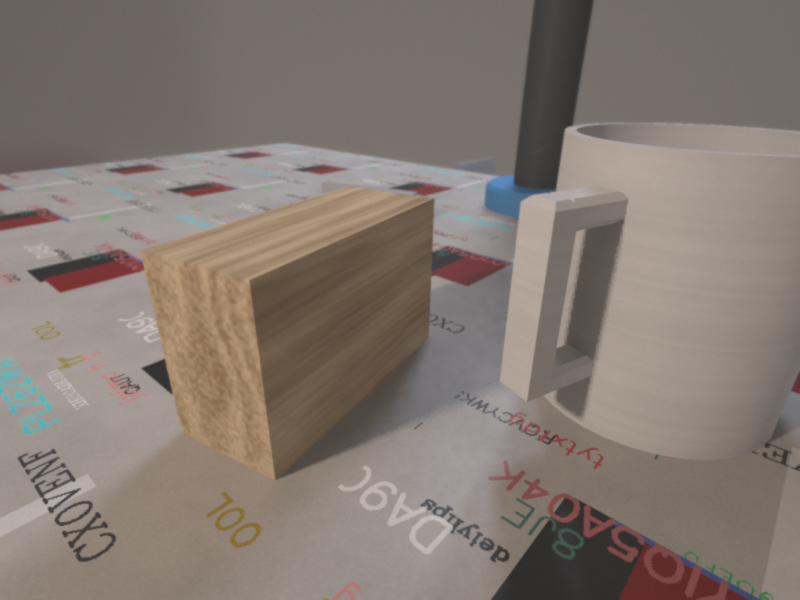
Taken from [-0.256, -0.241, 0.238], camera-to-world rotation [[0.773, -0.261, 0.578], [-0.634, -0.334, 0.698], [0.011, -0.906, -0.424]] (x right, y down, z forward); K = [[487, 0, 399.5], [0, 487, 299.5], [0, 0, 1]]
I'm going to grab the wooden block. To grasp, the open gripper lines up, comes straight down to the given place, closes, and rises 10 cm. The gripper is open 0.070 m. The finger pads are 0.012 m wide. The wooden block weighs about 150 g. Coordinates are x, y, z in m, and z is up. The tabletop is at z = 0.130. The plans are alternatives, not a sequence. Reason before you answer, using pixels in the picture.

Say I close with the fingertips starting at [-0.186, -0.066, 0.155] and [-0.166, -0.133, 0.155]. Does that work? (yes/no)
Open fingertips: [257, 295] and [399, 347]
Their height above the table: 0.025 m
Way in: clear.
The fingers overlap it by 0.038 m from their tips.
Width at the pads: 0.041 m
Once gripped, the pads press on it about 5° from head-on.
Weight: about 150 g
Center of mass: [319, 304], 0.001 m horizontally from the middle of where it's gripped
The pads can hold that.
Answer: yes

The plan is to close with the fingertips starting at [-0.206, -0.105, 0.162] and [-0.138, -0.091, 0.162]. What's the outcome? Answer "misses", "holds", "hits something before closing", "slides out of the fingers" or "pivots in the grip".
Open fingertips: [247, 334] and [389, 272]
Their height above the table: 0.032 m
Way in: a finger hits the wooden block at [245, 246].
Answer: hits something before closing

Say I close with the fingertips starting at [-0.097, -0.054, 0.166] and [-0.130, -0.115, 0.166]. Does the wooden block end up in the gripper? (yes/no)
Open fingertips: [405, 225] and [442, 276]
Their height above the table: 0.036 m
Way in: clear.
The fingers overlap it by 0.027 m from their tips.
They only catch its edge, so the first finger pushes it aside.
Answer: no

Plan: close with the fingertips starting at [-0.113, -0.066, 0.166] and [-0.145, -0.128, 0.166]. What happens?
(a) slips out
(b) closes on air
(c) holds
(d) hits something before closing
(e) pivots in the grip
Open fingertips: [397, 237] and [436, 296]
Their height above the table: 0.036 m
Way in: clear.
The fingers overlap it by 0.027 m from their tips.
They meet a corner or a slope.
That's too steep for friction to hold.
Answer: a

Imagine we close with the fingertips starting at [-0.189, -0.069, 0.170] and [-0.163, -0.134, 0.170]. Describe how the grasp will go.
Open fingertips: [247, 265] and [408, 305]
Their height above the table: 0.040 m
Way in: clear.
The fingers overlap it by 0.023 m from their tips.
Width at the pads: 0.040 m
Once gripped, the pads press on it head-on.
Weight: about 150 g
Center of mass: [319, 304], 0.001 m horizontally from the middle of where it's gripped
The pads can hold that.
Answer: It's held firmly, and lifts cleanly.
